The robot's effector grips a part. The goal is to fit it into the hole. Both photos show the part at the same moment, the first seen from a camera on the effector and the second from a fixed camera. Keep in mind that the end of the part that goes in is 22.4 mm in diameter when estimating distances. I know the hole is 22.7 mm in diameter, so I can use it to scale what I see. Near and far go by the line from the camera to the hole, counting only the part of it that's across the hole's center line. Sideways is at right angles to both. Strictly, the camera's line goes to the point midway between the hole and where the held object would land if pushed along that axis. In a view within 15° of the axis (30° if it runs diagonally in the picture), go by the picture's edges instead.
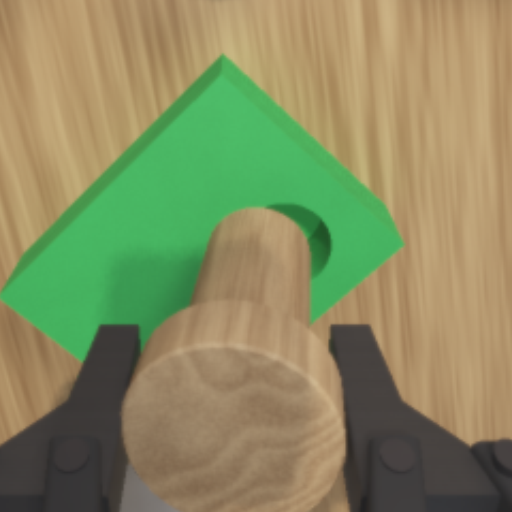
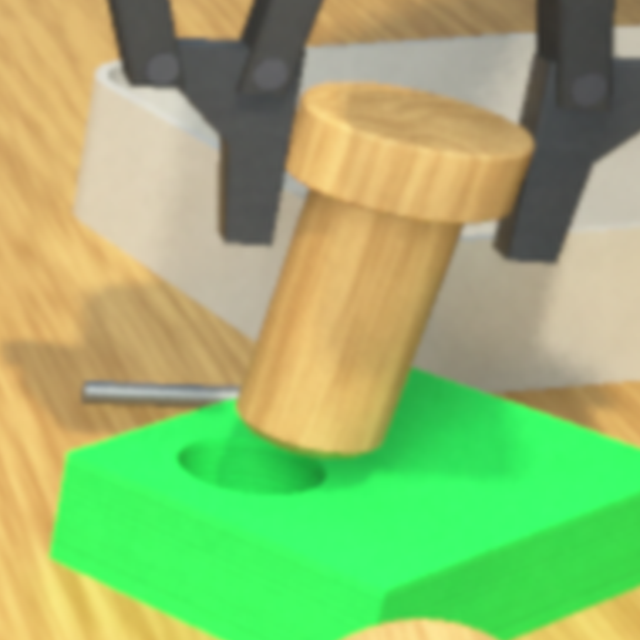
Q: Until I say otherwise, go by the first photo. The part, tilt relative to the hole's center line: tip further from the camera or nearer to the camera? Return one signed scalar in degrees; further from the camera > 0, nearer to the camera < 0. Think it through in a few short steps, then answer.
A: Tip at (259, 249)
50 mm back along its center line: (230, 437)
If it were straight, that would be at (270, 441)
The difference has a component of 4.9 px nearer to the camera
At about 5.6 px/mm, that's 4.9 / 5.6 = 0.9 mm
Its back end leans asin(0.9 / 50) = 1° that way, so its tip points further from the camera
Answer: 1

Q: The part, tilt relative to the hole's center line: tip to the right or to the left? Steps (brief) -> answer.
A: Tip at (259, 249)
50 mm back along its center line: (230, 437)
If it were straight, that would be at (270, 441)
The difference has a component of 39.4 px to the left
At about 6.94 px/mm, that's 39.4 / 6.94 = 5.7 mm
Its back end leans asin(5.7 / 50) = 7° that way, so its tip points to the right
Answer: right

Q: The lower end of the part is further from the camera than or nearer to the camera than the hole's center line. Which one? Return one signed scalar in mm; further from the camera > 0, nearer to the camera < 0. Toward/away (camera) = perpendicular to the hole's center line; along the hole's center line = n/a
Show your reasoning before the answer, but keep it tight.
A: The first photo: tip at (259, 249), hole at (283, 246)
The second photo: tip at (304, 432), hole at (251, 465)
Let g be the gap along the axis, d the offset away from the first photo's camera, and s the offset to the right in the first photo
s ≈ -5.6 mm
In the first photo it looks 0.0 mm out along the axis: 0.53 g + 0.85 d + 0.03 s = 0.0
In the second photo it looks 6.3 mm out along the axis: 0.92 g + 0.37 d - 0.1 s = 6.3
Solving: g = 8.2 mm, d = -4.9 mm
Answer: -4.9
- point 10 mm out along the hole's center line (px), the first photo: (286, 271)
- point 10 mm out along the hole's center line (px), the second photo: (263, 407)
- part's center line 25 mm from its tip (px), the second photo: (358, 282)
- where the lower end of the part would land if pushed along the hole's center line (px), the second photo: (294, 480)
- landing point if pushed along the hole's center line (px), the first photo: (258, 230)

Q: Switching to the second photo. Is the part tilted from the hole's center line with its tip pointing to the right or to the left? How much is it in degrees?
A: 7 degrees left

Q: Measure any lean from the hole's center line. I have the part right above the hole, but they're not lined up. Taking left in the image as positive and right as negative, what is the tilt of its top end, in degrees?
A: -7°
